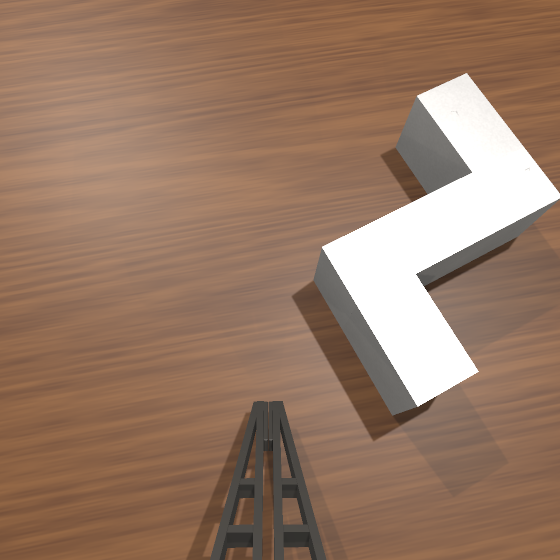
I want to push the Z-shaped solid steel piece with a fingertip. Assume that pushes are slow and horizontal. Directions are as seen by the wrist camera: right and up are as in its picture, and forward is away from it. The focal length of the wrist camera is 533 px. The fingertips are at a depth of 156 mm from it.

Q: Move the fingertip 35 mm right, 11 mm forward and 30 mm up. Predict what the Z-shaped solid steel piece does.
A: It slides along with almost no turn.

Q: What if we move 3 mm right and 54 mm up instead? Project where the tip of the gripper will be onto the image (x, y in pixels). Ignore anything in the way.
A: (277, 221)

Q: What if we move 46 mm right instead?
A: (425, 406)

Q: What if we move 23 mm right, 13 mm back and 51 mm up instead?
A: (351, 229)

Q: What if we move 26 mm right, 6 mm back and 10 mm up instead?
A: (360, 376)
